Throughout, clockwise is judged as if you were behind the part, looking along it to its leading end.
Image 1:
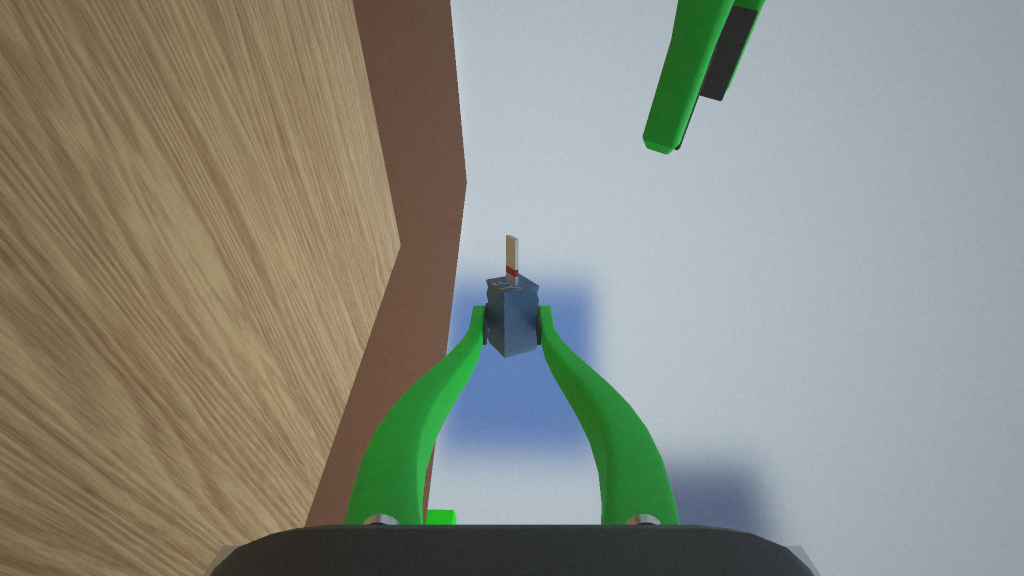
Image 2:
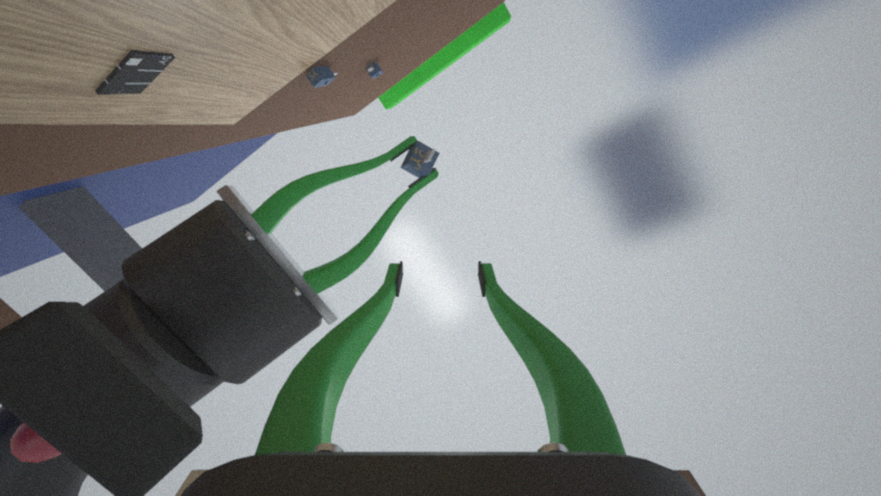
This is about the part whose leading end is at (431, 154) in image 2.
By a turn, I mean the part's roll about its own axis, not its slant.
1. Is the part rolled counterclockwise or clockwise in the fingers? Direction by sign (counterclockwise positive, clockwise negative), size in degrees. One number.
-27.8
